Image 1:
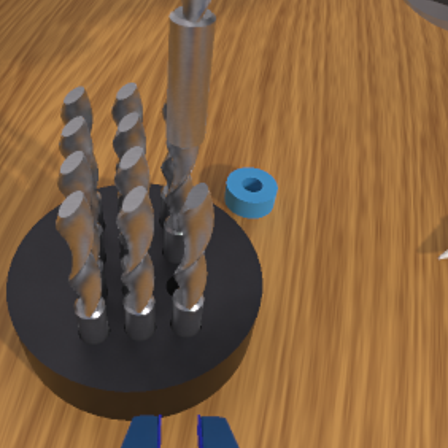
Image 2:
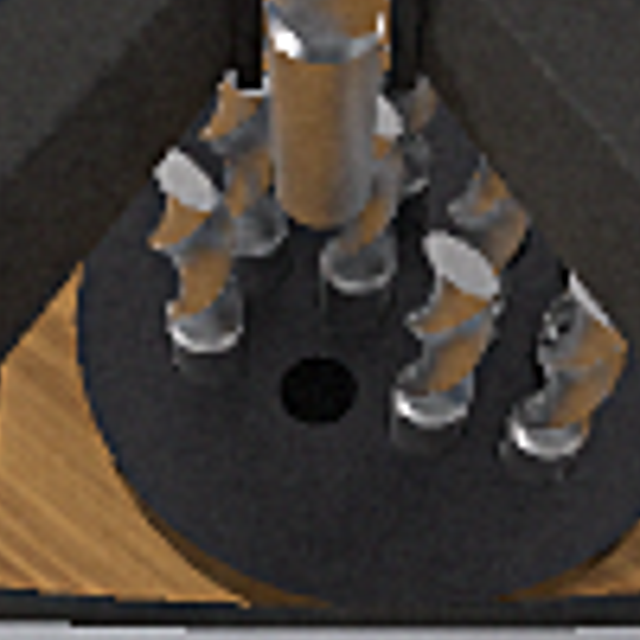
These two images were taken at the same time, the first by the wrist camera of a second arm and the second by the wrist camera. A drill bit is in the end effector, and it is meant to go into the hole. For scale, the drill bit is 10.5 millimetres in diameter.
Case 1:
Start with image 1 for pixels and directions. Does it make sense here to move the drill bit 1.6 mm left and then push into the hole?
Not yet. That move goes the wrong way. Move the drill bit 1.6 mm right. Then guide it straight in.
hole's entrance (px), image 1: x=181, y=286
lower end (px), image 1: x=185, y=138
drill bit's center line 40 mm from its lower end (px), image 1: x=193, y=10
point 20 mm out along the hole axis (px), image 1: x=183, y=253
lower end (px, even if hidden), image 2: x=323, y=188
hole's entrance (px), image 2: x=317, y=390
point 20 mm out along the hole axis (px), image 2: x=318, y=349
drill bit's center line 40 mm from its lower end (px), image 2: x=325, y=6
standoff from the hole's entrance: 71.9 mm
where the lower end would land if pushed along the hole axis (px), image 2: x=320, y=380
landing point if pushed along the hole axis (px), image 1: x=176, y=287
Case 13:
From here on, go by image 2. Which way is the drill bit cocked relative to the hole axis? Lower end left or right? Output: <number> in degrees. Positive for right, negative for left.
0
